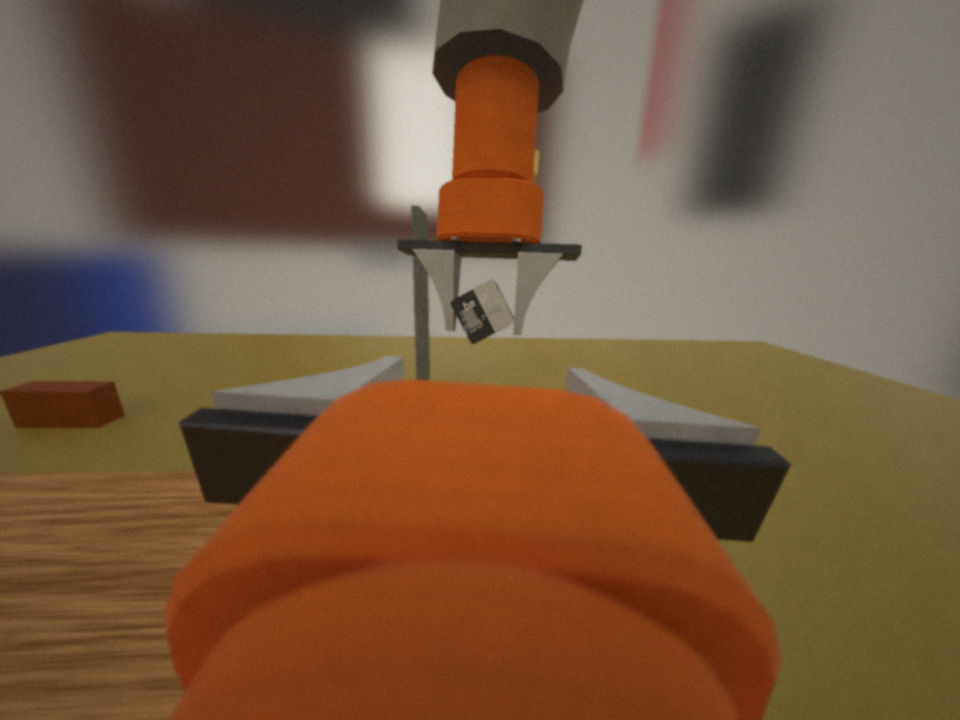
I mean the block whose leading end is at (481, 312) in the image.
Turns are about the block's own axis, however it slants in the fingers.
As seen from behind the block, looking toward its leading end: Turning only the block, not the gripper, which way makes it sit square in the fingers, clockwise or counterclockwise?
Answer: Counterclockwise
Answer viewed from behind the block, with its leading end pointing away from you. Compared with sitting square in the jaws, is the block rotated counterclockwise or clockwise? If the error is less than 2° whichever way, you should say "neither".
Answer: Clockwise
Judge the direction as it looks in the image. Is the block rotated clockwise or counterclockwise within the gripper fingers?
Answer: Counterclockwise
